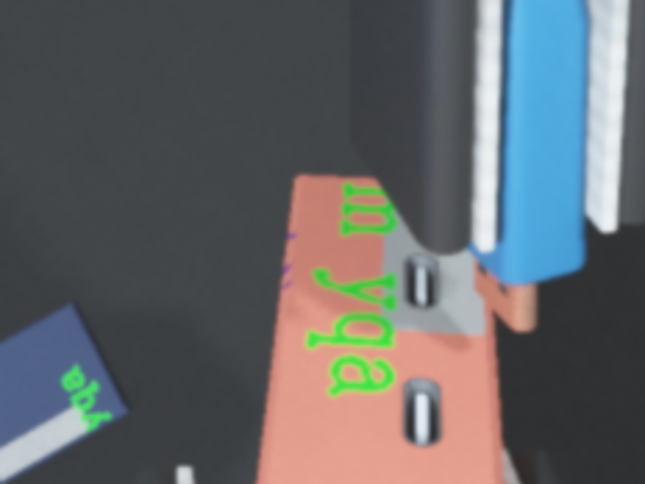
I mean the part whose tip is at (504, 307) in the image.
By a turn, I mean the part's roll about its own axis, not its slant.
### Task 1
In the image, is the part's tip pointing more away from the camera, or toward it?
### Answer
away

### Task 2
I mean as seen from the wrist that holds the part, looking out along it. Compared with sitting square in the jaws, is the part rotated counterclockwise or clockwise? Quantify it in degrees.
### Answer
8 degrees counterclockwise

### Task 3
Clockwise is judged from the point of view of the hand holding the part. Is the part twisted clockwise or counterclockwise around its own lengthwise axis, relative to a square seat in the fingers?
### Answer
counterclockwise

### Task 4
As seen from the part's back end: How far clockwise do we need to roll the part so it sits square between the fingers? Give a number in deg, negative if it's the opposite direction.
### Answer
8

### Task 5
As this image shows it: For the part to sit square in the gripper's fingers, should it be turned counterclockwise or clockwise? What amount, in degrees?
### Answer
8 degrees clockwise
